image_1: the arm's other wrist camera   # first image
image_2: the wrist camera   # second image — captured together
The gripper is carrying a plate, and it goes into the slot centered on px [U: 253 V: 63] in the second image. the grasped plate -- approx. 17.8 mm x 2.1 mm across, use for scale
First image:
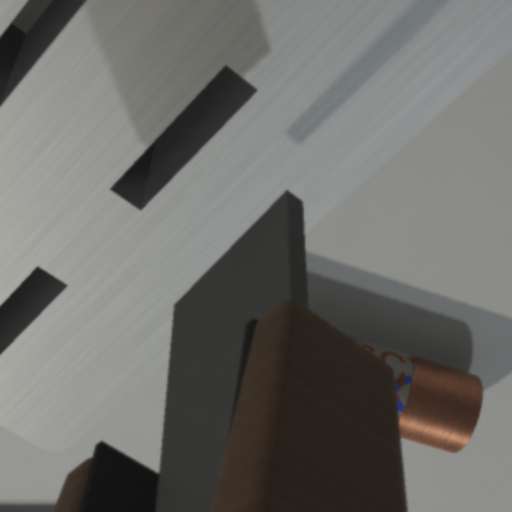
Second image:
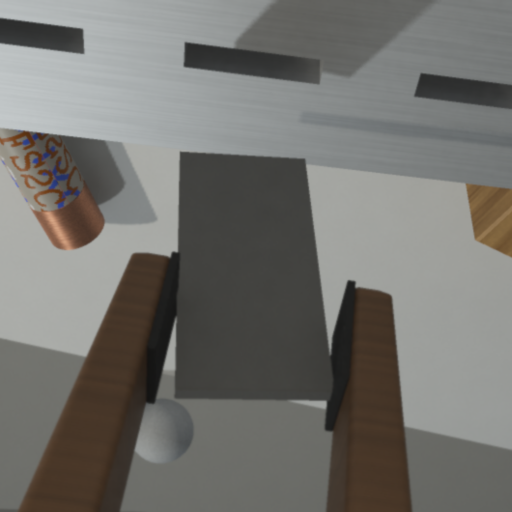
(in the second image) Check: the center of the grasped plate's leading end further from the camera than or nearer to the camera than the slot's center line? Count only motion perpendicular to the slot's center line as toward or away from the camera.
further
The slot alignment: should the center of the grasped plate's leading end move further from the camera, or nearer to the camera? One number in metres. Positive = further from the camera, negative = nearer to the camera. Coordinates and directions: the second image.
-0.0085
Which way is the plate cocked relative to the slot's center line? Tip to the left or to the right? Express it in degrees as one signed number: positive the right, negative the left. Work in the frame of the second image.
-5.4
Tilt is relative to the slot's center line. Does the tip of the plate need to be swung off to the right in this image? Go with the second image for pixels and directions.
Yes.
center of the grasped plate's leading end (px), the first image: [236, 253]
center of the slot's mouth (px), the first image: [181, 141]
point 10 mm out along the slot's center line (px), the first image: [170, 197]
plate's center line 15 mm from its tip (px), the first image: [234, 344]
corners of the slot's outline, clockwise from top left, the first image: [225, 64], [258, 90], [140, 210], [109, 189]
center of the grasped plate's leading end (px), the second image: [242, 159]
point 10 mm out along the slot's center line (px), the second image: [249, 105]
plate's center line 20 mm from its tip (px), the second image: [248, 262]
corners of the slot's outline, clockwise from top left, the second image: [184, 41], [324, 60], [319, 84], [183, 67]
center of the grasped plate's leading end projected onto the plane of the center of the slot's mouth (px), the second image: [247, 111]
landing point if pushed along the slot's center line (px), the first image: [244, 188]
